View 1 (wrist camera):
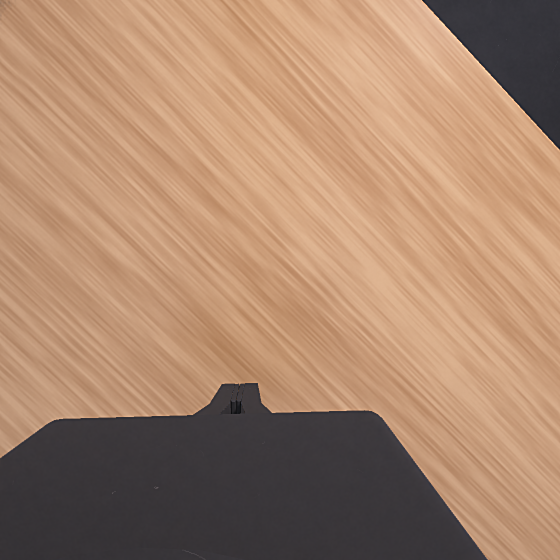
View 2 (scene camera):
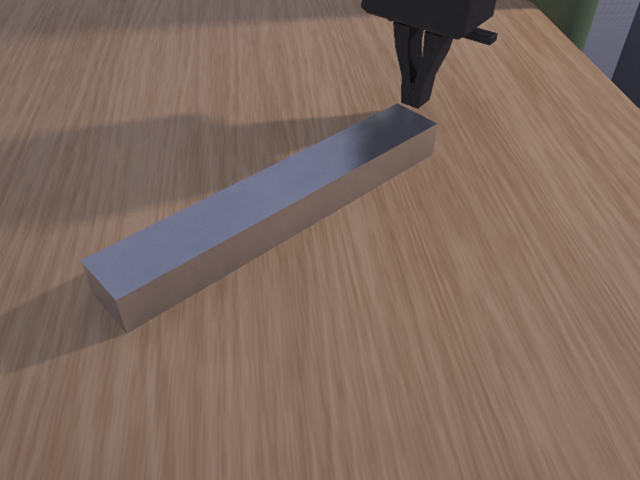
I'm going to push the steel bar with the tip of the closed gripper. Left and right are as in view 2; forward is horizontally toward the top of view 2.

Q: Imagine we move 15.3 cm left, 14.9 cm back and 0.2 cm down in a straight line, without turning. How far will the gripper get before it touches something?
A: About 2.7 cm
